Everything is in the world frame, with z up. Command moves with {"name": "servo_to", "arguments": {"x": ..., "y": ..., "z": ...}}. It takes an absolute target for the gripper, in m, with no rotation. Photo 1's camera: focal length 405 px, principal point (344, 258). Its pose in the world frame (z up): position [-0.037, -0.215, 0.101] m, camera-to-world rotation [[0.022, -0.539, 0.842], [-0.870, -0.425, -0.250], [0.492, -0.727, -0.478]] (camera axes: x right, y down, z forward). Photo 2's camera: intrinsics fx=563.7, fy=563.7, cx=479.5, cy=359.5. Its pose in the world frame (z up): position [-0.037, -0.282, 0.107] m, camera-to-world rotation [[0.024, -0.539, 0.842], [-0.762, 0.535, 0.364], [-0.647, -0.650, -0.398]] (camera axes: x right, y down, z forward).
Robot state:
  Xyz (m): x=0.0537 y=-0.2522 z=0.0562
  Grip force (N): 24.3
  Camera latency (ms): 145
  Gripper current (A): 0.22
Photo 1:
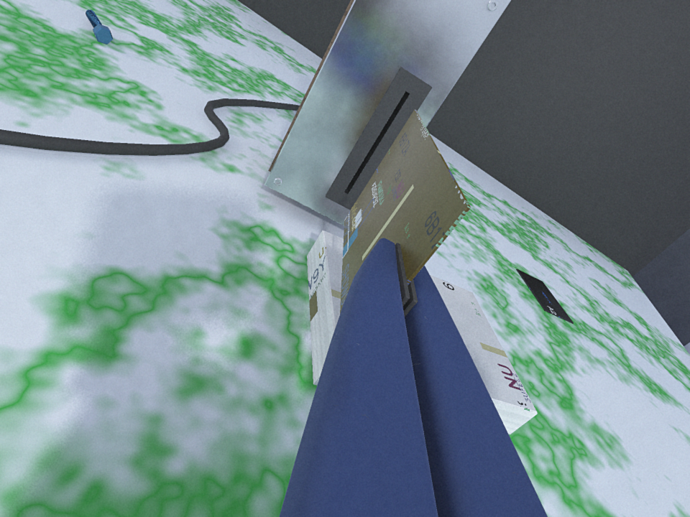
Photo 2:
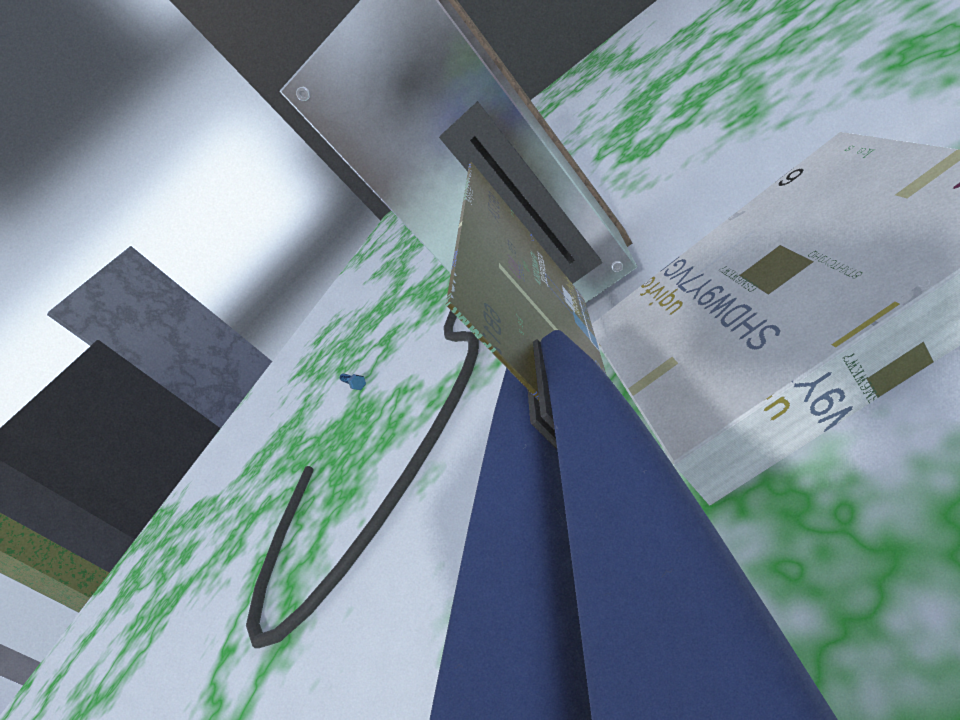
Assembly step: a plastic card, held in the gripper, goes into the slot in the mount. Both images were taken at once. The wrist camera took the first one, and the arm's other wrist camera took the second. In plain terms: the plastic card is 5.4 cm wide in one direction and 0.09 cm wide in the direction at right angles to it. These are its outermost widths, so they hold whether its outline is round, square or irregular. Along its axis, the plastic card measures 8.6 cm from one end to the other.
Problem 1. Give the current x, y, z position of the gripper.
x=0.0537 y=-0.2522 z=0.0562
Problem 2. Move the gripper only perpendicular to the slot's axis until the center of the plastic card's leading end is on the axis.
{"name": "servo_to", "arguments": {"x": 0.0537, "y": -0.2521, "z": 0.0562}}
